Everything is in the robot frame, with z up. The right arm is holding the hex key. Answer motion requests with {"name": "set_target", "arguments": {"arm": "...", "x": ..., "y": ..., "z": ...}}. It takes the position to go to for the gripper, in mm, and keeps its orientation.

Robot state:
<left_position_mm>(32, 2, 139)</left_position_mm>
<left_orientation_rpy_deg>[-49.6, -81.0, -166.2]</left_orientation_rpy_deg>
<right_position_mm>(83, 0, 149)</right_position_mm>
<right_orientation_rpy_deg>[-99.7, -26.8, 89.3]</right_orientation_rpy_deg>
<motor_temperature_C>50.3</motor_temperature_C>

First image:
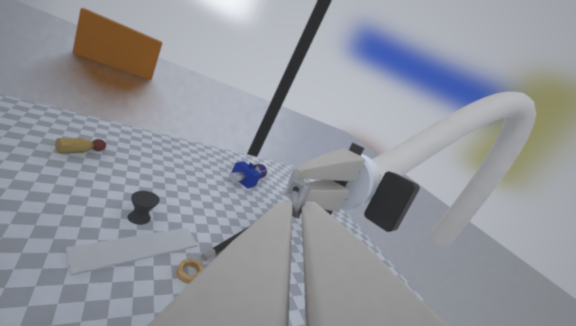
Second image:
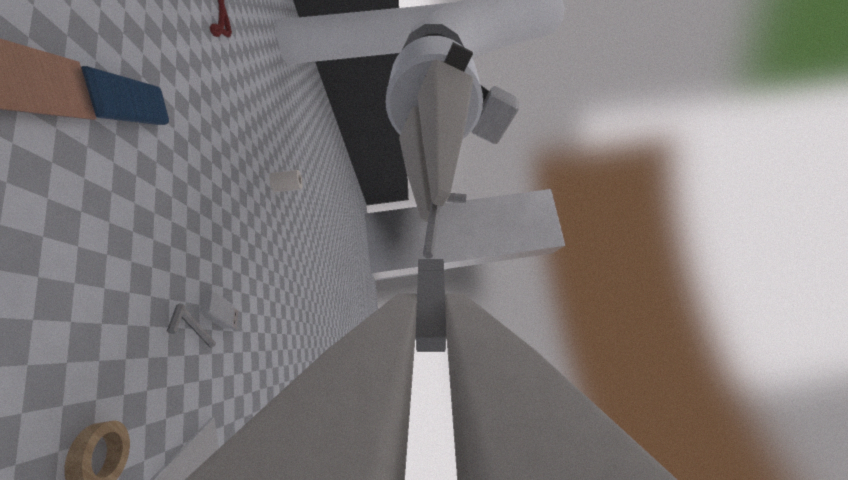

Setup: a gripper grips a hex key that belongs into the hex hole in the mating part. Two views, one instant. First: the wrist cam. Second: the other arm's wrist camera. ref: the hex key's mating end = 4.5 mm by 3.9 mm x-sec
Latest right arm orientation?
[-99.7, -26.8, 89.3]
